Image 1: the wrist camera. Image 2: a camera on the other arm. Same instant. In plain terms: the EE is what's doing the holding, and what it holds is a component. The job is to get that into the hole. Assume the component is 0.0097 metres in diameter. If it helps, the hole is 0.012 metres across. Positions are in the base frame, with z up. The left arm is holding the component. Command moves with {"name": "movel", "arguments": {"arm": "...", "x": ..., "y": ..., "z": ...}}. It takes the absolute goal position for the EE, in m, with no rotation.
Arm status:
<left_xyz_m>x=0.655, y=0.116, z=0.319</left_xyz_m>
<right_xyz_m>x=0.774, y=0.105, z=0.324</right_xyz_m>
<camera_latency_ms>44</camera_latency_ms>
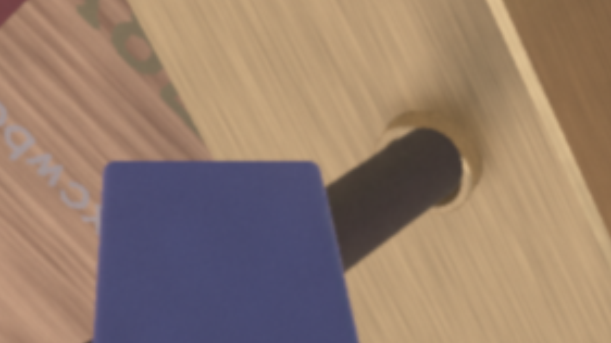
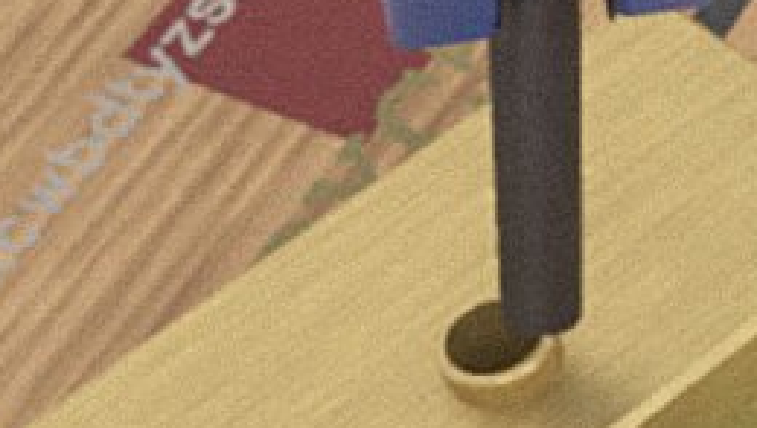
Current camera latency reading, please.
44 ms

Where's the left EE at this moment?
x=0.655, y=0.116, z=0.319
